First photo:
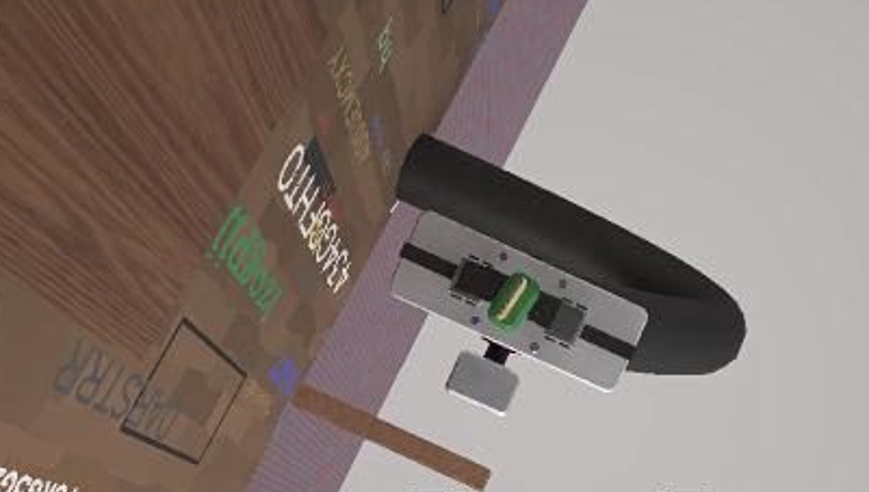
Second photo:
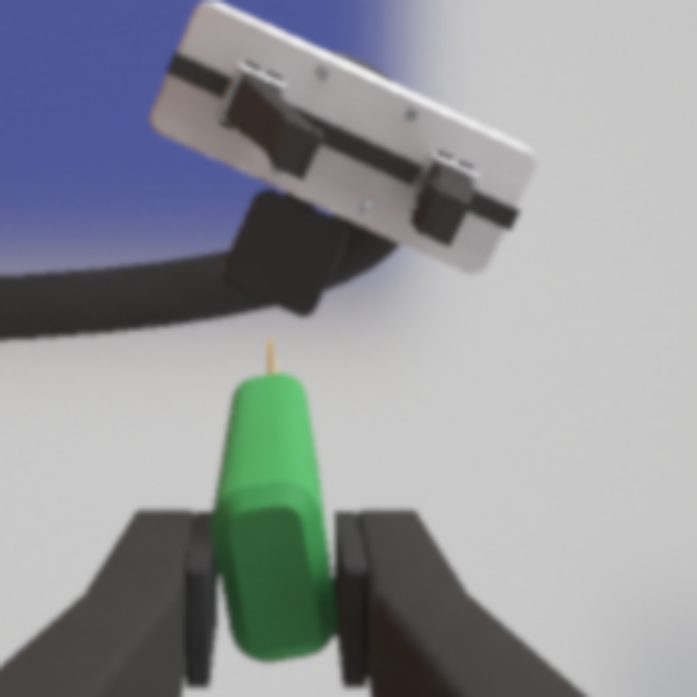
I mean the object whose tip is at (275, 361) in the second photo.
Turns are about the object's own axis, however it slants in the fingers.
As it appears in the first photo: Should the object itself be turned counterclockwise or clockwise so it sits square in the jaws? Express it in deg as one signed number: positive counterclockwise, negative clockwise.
9.6

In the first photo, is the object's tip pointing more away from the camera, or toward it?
Toward

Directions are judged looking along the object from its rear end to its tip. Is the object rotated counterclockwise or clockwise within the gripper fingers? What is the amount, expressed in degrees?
9.6° counterclockwise

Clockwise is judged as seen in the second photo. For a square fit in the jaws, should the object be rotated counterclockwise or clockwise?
Clockwise

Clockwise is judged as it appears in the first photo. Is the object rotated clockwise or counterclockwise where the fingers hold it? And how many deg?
9.6° clockwise
